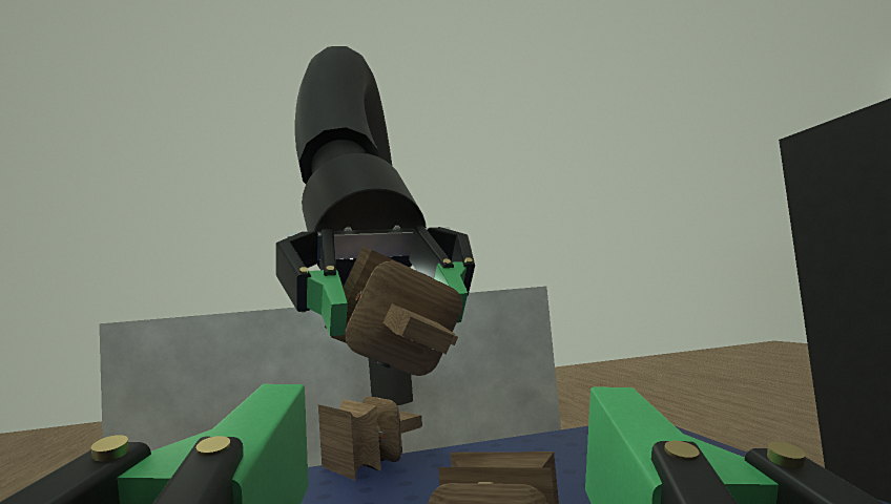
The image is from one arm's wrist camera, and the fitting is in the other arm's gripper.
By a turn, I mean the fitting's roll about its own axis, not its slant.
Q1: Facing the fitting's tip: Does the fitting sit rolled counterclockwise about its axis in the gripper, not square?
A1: no
